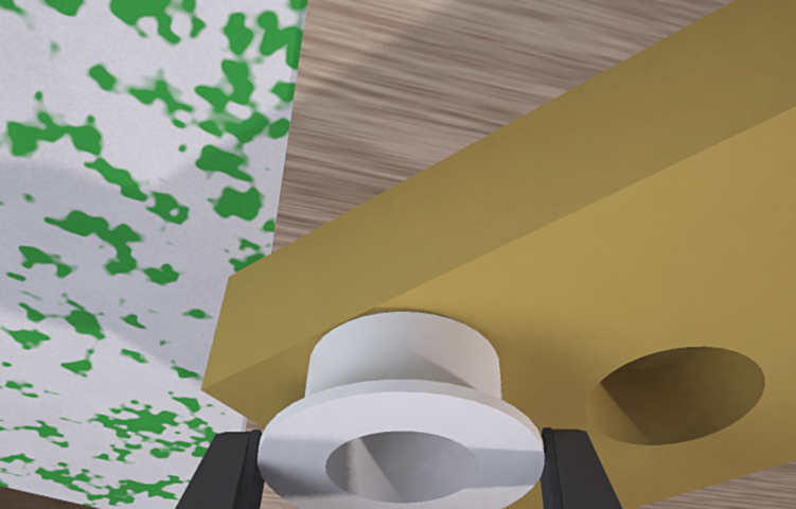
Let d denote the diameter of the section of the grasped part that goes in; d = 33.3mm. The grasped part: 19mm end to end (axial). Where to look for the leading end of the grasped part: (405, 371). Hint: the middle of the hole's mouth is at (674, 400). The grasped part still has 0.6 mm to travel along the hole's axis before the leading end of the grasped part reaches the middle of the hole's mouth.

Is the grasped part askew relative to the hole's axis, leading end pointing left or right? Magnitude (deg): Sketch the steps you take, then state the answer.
Leading end at (405, 371)
10 mm back along its center line: (403, 421)
If it were straight, that would be at (404, 420)
The difference has a component of 0.9 px left
At about 5.92 px/mm, that's 0.9 / 5.92 = 0.2 mm
Its back end leans asin(0.2 / 10) = 1° that way, so its leading end points right
Answer: Right, 1 degree
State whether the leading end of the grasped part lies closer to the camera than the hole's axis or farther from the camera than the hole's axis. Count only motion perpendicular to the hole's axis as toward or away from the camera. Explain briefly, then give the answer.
Leading end at (405, 371), hole at (674, 400)
Gap along the axis ≈ 0.6 mm
Pushed straight in, it lands at (405, 368)
Its miss has a component of 66.4 px closer to the camera
Scale that way ≈ 3.07 px/mm
Offset = 66.4 / 3.07 = 21.6 mm
Answer: Closer
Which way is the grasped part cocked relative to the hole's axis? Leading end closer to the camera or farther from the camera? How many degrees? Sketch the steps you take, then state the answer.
If it were straight, the grasped part would be seen about 55° from end-on
It's seen about 56° from end-on
Its back end leans 56 - 55 = 1° farther from the camera, so its leading end points closer to the camera
Answer: Closer, 1 degree
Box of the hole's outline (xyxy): [586, 346, 764, 445]
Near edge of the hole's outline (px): (678, 347)
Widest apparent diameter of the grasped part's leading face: 189 px
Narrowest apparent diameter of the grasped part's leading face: 108 px
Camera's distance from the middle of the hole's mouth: 14.6 cm
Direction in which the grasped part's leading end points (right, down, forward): [-0.02, -0.73, 0.69]
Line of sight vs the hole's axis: 59 degrees
